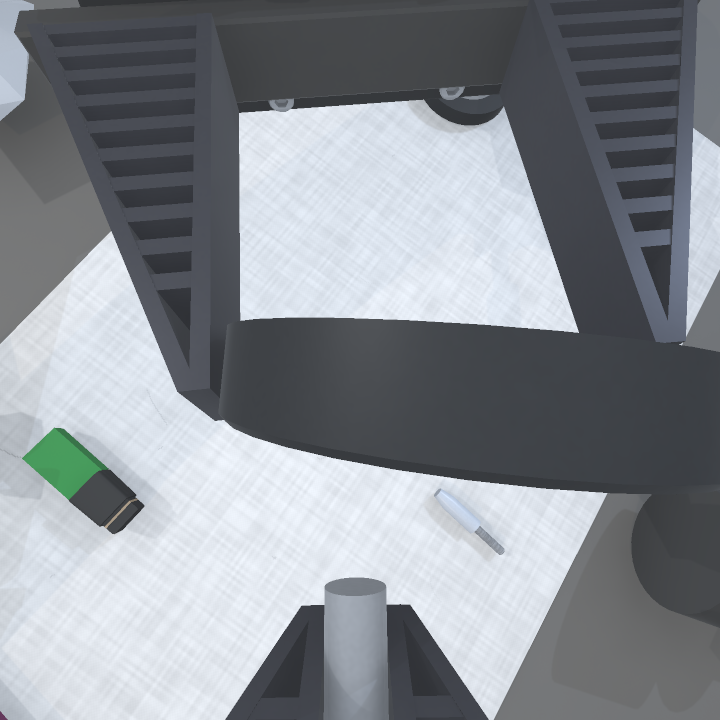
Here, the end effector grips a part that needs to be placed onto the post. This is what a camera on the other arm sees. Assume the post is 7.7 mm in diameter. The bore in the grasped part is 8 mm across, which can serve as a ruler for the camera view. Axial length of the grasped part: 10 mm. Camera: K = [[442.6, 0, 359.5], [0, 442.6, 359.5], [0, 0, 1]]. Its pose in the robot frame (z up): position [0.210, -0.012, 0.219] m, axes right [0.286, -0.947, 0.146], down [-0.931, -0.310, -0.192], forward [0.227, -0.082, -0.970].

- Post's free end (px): (355, 586)
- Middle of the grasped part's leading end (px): (451, 432)
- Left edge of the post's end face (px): (324, 585)
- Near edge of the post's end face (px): (351, 596)
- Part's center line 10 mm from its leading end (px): (457, 352)
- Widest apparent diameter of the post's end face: 62 px
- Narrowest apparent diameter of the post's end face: 18 px
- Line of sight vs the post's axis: 74 degrees
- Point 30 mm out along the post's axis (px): (353, 349)
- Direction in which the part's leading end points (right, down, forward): [-0.09, 1.00, -0.03]
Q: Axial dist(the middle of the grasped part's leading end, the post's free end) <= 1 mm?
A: No
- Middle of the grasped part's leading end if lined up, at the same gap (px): (354, 433)
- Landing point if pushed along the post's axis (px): (459, 592)
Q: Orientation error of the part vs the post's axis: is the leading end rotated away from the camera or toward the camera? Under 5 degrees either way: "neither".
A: Away
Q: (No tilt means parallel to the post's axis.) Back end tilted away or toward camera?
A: toward
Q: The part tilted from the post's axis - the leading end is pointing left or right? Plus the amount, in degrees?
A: Left, 7 degrees
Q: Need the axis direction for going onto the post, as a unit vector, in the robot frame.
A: [-0.95, -0.30, 0.01]
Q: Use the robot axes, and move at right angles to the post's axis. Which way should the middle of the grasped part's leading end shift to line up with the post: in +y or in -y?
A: +y
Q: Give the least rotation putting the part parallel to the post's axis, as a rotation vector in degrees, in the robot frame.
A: [-3, 10, 4]
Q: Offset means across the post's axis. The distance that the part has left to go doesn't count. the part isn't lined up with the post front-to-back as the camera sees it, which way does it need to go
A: back, away from the camera
